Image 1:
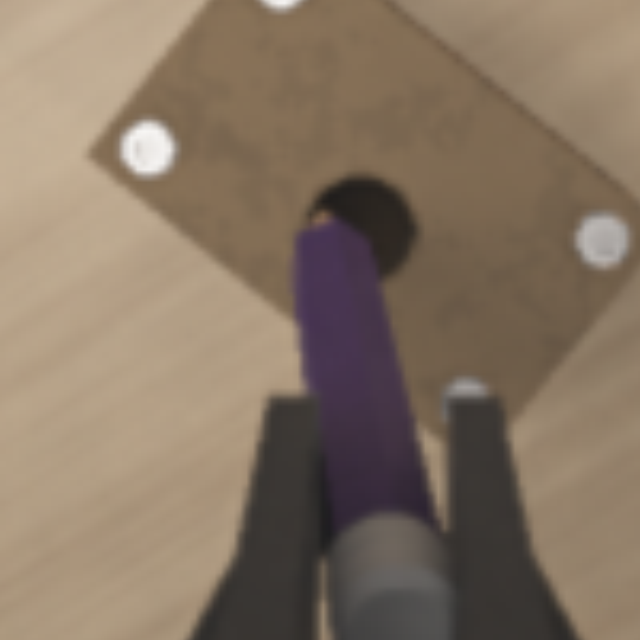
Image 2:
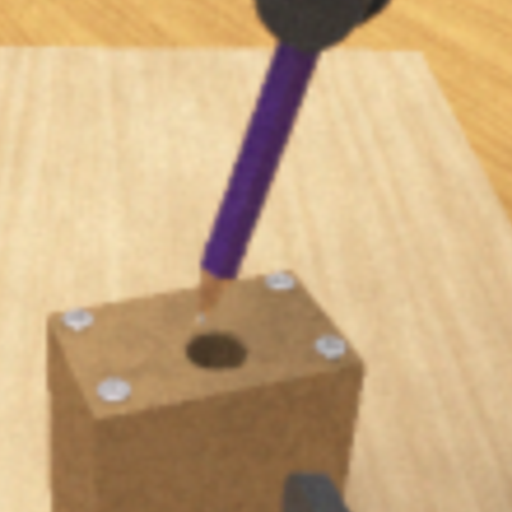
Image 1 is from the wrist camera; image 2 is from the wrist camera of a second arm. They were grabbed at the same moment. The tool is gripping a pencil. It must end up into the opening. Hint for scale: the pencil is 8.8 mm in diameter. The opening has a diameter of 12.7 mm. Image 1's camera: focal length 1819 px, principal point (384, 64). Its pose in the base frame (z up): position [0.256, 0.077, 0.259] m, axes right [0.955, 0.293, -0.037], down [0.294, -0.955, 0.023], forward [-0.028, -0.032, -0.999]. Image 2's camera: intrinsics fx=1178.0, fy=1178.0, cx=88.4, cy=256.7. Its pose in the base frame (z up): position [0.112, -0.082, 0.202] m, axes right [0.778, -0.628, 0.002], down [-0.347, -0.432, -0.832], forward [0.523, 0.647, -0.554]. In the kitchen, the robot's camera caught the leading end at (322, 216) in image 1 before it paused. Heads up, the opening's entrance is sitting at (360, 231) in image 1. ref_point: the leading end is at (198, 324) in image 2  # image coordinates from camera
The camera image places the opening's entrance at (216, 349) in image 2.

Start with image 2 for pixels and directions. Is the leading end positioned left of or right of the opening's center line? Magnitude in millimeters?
left, 4.0 mm
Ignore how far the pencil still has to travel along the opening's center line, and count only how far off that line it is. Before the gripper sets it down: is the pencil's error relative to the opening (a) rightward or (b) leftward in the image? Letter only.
b
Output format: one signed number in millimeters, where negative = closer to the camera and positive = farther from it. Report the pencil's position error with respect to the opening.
-2.2
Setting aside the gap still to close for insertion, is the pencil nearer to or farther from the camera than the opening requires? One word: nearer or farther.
nearer
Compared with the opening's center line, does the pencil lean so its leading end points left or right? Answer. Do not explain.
left
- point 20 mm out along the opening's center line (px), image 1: (350, 253)
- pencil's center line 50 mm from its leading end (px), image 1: (354, 392)
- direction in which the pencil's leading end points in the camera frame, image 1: [-0.09, -0.22, 0.97]
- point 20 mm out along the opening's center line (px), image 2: (222, 269)
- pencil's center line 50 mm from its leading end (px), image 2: (277, 107)
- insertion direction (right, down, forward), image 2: [0.00, 0.83, 0.55]
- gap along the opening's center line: 7.8 mm
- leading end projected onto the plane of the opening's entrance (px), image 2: (196, 354)
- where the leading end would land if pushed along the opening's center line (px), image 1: (327, 208)
